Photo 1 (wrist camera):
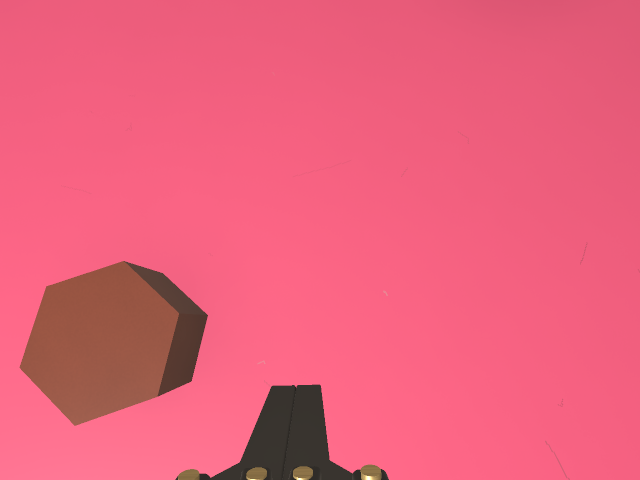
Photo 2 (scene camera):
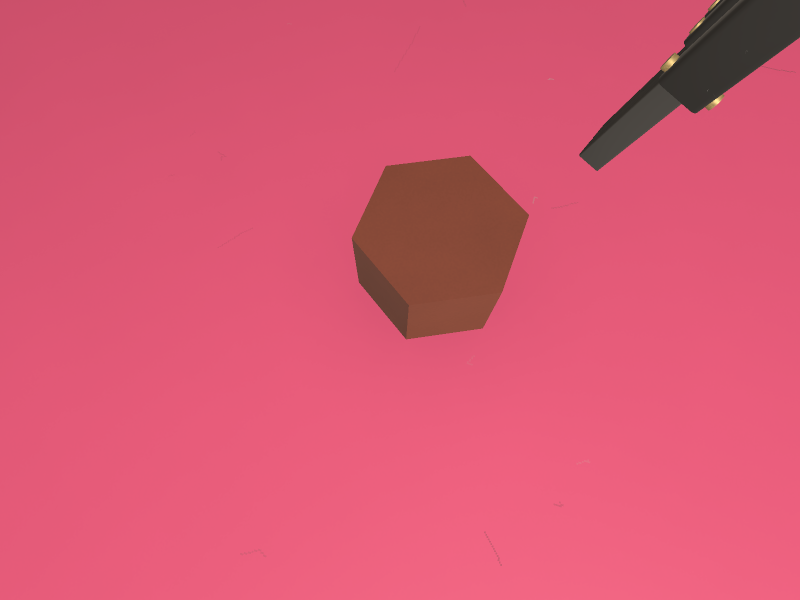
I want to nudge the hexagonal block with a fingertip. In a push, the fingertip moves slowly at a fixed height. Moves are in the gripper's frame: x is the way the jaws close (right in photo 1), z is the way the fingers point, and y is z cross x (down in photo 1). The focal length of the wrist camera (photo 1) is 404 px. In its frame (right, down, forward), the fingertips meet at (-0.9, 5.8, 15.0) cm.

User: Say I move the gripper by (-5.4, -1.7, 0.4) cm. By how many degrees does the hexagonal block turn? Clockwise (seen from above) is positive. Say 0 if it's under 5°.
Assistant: 0

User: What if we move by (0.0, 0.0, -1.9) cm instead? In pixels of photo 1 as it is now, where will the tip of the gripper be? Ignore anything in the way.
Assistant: (292, 421)

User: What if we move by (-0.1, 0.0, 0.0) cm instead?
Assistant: (293, 397)

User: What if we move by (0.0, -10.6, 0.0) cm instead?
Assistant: (288, 110)
